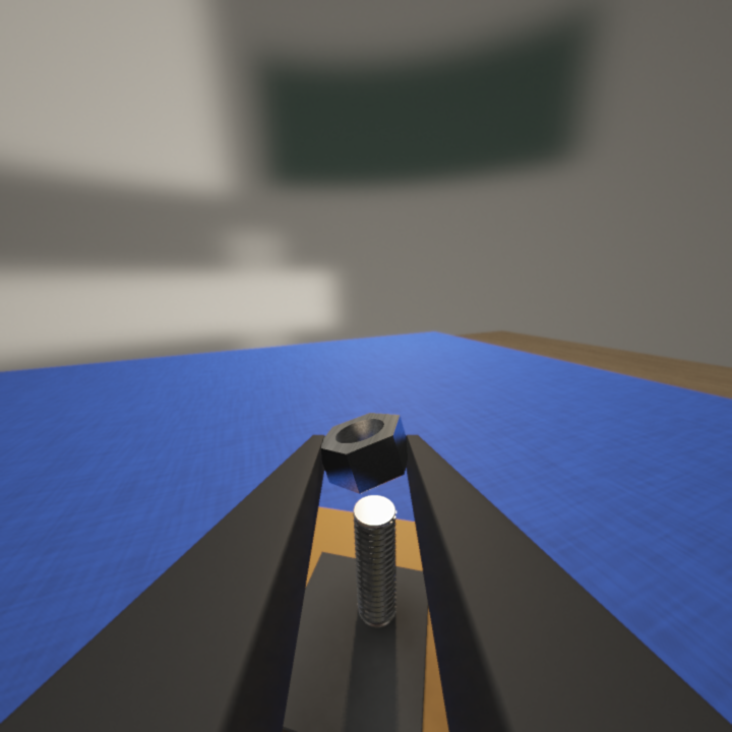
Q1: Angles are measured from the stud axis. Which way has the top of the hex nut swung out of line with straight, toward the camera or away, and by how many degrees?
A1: Away from the camera, 4°

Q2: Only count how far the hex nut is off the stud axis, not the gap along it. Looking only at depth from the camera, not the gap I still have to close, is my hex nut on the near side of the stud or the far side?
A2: It's on the near side.

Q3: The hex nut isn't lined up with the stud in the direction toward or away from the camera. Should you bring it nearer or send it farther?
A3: Farther

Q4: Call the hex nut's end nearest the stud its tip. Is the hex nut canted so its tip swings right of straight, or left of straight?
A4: Right

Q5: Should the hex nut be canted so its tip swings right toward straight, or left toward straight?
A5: Left

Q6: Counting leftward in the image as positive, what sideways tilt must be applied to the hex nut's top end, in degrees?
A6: -15°

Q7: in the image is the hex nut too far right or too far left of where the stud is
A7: too far left

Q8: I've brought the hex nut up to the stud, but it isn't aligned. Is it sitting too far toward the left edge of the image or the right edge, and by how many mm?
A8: The left edge, 1 mm
